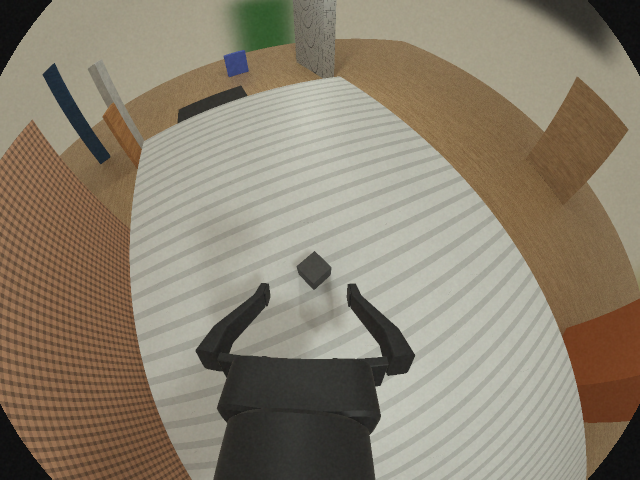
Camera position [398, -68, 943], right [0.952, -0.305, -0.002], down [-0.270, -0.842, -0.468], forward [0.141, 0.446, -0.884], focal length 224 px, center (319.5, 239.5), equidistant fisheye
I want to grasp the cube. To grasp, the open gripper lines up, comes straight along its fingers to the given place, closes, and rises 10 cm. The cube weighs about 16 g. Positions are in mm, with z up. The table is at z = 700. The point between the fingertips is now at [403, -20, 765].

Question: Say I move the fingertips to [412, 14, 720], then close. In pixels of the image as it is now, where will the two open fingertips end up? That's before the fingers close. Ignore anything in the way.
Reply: [278, 269] and [338, 269]

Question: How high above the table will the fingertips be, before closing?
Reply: 20 mm

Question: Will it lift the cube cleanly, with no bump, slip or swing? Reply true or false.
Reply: true

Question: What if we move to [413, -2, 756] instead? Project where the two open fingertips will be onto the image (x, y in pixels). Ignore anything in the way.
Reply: [278, 271] and [349, 271]

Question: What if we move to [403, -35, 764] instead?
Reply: [274, 307] and [353, 307]
